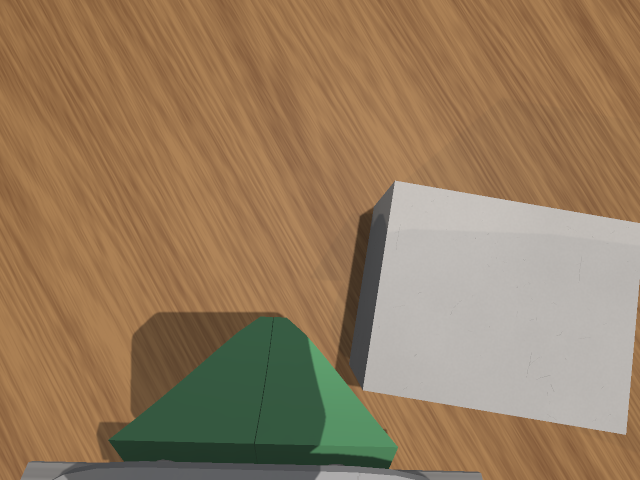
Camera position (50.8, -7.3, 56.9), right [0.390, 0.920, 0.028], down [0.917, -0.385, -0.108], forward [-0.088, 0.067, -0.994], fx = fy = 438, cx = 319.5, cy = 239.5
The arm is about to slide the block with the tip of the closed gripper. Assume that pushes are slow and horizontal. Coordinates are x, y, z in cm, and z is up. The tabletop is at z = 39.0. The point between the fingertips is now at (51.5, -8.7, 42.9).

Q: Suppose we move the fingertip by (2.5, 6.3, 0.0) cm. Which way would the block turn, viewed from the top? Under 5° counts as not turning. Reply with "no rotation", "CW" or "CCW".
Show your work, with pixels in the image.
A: The push goes from (274, 328) to (487, 322).
In the image, it goes mostly right.
The center of mass is at (479, 302). Projected to the push's height, it's at (499, 303).
The push's line passes below the center of mass.
Pushing right, below the center of mass, turns it counterclockwise.
Answer: CCW
